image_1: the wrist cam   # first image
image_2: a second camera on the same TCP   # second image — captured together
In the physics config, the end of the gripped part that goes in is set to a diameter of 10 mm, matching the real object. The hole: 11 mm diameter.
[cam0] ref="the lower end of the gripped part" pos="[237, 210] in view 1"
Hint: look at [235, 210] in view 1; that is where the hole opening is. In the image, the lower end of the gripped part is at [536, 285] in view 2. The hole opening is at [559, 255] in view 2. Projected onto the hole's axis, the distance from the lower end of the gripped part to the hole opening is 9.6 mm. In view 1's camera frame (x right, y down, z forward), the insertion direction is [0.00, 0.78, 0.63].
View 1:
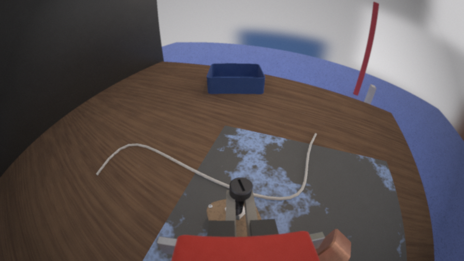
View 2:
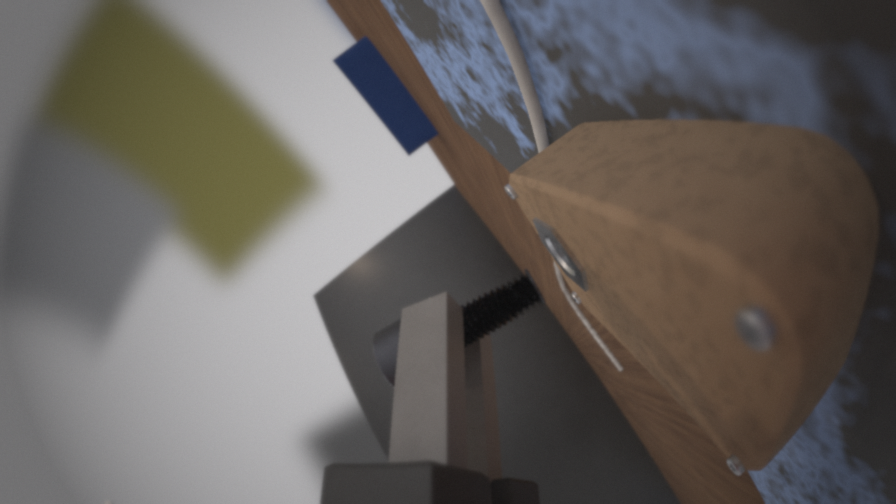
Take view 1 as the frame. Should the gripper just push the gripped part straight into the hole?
Not yet. Swing the gripped part's rear end 2 deg to the left and 7 deg toward the viewer, pivoting on its tip. Move the gripped part 2.1 mm to the left and 4.7 mm away from the viewer. Then slide it straight in.
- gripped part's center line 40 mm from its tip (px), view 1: [241, 186]
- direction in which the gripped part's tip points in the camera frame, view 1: [-0.04, 0.84, 0.54]
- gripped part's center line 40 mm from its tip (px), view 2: [398, 359]
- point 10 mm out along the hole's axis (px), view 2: [528, 279]
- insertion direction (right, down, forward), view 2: [0.80, -0.59, -0.10]
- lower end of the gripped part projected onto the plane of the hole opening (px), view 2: [568, 261]
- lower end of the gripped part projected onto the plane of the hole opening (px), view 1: [237, 214]

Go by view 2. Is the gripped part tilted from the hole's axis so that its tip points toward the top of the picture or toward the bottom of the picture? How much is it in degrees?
down, 6 deg
